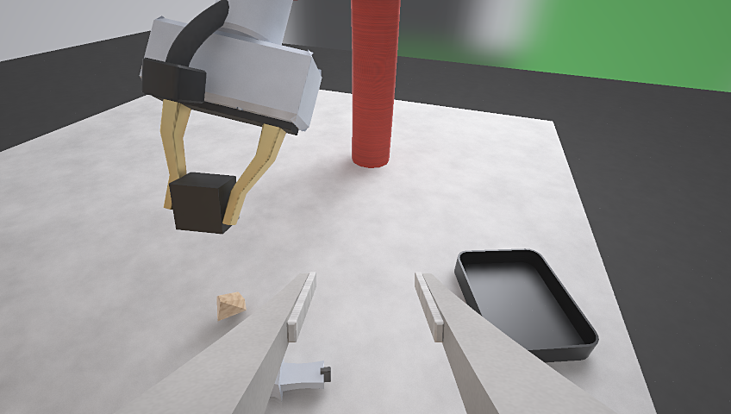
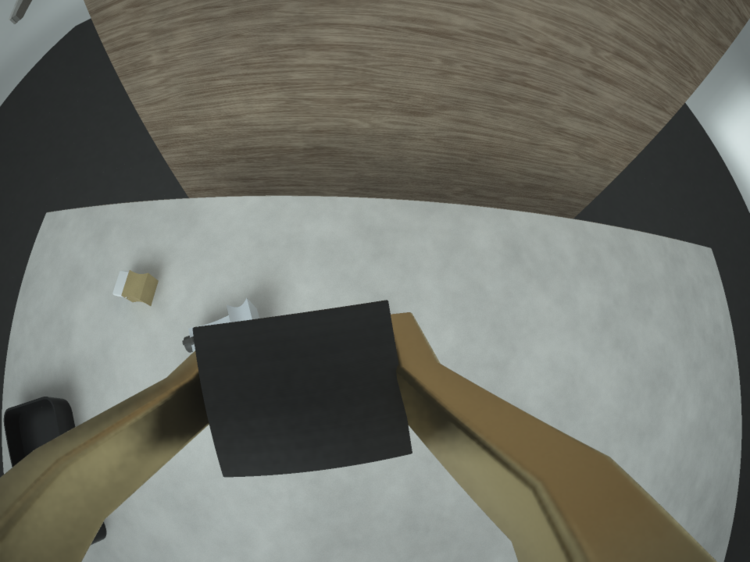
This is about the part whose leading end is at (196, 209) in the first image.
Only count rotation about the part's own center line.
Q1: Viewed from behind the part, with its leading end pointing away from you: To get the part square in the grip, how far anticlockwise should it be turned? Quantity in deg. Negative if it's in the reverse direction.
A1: 8
